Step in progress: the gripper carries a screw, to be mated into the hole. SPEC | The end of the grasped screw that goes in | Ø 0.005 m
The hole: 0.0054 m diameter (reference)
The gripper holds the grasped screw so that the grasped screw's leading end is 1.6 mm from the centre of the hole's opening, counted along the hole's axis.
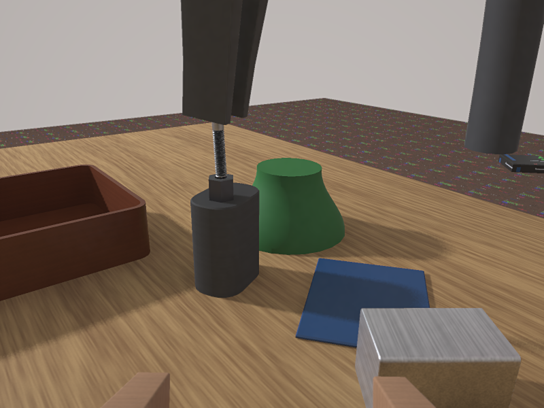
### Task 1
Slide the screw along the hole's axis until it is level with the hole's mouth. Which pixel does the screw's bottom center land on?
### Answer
(221,179)
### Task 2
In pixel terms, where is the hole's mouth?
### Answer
(221,177)
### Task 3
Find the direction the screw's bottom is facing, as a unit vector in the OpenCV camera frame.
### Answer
[0.03, 0.93, 0.36]
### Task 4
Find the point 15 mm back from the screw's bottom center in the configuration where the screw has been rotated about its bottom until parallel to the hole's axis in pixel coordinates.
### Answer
(220,140)
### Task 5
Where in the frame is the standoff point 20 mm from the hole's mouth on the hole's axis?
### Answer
(219,131)
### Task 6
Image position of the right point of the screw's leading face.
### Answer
(227,175)
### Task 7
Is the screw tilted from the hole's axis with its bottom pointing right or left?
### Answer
Right
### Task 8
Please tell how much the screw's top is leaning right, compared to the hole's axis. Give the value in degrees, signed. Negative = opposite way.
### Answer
-2
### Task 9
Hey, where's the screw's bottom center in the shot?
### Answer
(221,175)
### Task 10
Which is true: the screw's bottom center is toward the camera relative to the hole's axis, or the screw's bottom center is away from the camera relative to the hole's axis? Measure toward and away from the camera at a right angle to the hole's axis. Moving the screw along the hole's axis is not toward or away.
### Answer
Toward
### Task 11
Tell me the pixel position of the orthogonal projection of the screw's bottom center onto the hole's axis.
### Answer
(220,173)
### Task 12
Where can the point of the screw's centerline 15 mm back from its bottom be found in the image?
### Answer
(218,140)
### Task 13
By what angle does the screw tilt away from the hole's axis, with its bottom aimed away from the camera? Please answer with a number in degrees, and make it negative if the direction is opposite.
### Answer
0
